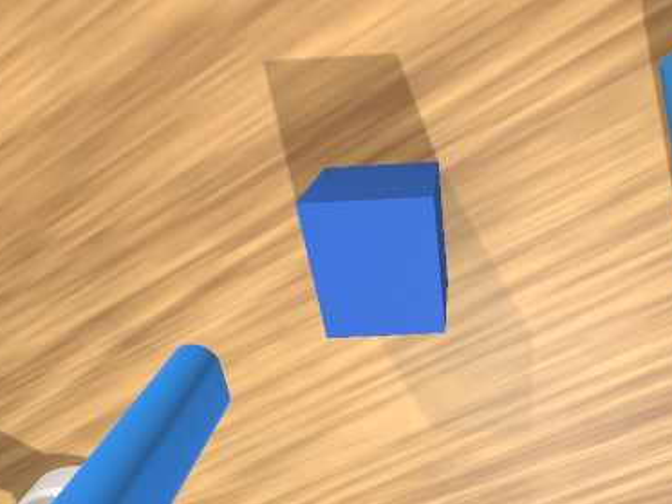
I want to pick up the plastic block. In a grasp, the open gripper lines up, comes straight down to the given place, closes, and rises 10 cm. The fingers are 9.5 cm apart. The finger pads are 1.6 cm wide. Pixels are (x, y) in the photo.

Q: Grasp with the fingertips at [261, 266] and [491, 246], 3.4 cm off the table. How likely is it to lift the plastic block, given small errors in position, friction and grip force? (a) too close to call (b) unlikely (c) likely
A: c
